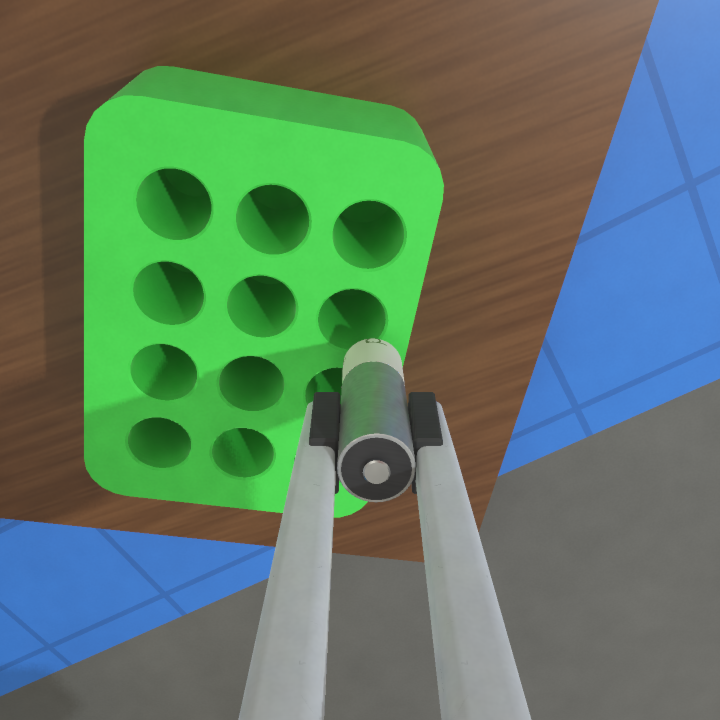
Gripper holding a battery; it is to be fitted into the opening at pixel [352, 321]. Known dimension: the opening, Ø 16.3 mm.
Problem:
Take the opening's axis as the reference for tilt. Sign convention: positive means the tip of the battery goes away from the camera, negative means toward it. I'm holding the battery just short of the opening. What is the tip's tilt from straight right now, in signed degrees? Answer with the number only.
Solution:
8
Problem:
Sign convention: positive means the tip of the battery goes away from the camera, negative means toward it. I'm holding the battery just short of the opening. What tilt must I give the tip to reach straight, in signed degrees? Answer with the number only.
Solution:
-8
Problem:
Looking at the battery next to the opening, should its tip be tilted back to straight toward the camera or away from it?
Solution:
Its tip should be tilted back toward the camera.
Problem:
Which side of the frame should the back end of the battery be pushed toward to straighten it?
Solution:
Right
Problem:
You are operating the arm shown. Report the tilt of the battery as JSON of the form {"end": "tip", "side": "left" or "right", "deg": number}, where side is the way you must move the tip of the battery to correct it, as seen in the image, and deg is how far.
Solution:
{"end": "tip", "side": "left", "deg": 2}
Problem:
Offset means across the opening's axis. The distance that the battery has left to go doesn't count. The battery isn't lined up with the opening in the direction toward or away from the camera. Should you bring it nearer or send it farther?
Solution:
Nearer
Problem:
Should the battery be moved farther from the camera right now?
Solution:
No
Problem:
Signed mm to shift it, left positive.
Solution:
4.0 mm
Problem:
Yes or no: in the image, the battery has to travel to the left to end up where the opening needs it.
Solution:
Yes
